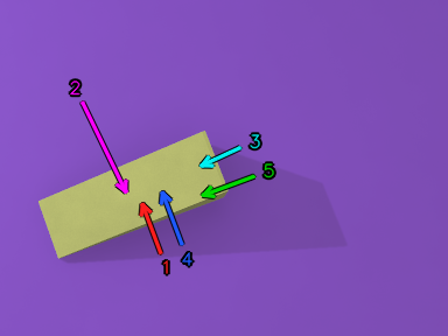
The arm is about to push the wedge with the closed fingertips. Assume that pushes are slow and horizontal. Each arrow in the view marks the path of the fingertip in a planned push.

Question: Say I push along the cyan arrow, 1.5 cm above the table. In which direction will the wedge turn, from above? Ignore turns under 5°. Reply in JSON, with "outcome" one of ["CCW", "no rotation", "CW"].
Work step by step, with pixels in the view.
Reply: The push goes from [239, 148] to [201, 165].
In the view, it goes mostly left.
The center of mass is at [153, 188].
The push's line passes through the center of mass.
Pushing left, through the center of mass, slides it with almost no turn.
Answer: {"outcome": "no rotation"}
